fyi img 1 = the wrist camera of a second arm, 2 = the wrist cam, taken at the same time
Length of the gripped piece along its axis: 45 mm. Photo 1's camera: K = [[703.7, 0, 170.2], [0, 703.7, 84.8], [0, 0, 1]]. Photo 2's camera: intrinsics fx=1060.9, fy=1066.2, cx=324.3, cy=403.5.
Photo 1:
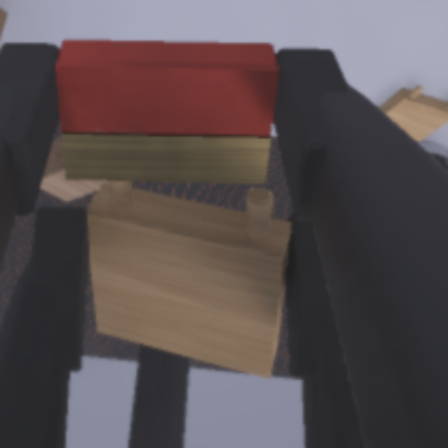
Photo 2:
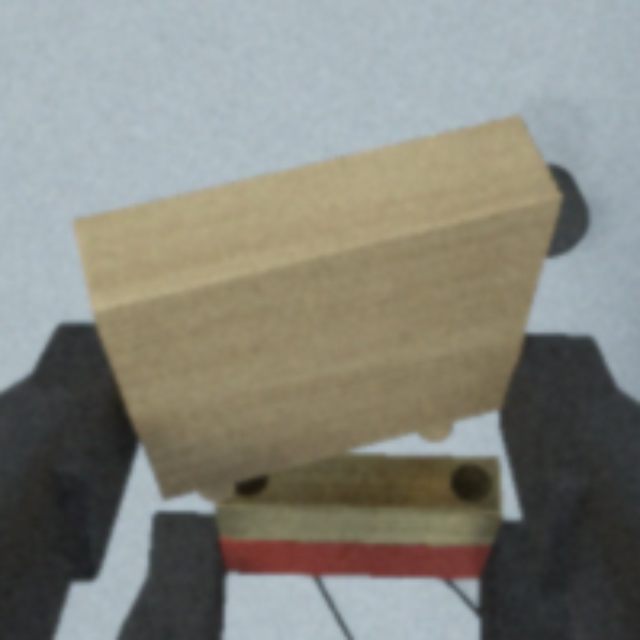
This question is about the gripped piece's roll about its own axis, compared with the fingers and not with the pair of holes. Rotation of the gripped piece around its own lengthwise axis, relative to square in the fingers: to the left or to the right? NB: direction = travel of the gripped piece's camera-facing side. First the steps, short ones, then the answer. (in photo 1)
Across its leading end, its midline runs from (108, 162) to (272, 196)
Square in the fingers, that would run from (102, 179) to (273, 178)
So it's rolled about 17° to the left
Answer: left
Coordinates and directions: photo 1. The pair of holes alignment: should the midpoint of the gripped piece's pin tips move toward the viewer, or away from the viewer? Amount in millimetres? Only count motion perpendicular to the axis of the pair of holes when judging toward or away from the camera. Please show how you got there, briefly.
Photo 1: leading end at (187, 179), pair of holes at (165, 168)
Photo 2: leading end at (326, 457), pair of holes at (359, 480)
Let g be the gap along the axis, d the offset away from photo 1's camera, and s the offset to the right in photo 1
s ≈ 4.0 mm
In photo 1 it looks 1.8 mm out along the axis: 0.76 g - 0.65 d + 0.01 s = 1.8
In photo 2 it looks 2.3 mm out along the axis: 0.42 g + 0.9 d - 0.09 s = 2.3
Solving: g = 3.5 mm, d = 1.3 mm
Answer: toward, 1.3 mm
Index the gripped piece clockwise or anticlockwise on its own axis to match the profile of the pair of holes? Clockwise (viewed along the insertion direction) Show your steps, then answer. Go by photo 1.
Across its leading end, its midline runs from (108, 162) to (272, 196)
Matched to the pair of holes, that would run from (102, 179) to (273, 178)
So it's rolled about 17° anticlockwise
Answer: clockwise
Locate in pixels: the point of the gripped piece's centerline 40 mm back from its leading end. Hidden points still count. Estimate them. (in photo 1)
(186, 322)
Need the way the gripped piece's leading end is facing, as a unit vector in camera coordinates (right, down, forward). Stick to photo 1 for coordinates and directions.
[-0.01, -0.83, -0.56]
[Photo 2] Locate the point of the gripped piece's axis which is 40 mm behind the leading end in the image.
(318, 246)
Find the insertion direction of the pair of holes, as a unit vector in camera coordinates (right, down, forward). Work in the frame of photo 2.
[-0.01, 0.48, 0.88]
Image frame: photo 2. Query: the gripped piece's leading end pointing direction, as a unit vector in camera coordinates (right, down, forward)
[0.02, 0.48, 0.88]
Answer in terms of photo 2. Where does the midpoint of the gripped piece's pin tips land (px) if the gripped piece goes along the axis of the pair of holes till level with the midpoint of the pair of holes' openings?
(325, 469)
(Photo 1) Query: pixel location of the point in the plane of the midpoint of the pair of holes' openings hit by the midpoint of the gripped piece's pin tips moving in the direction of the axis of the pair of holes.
(188, 164)
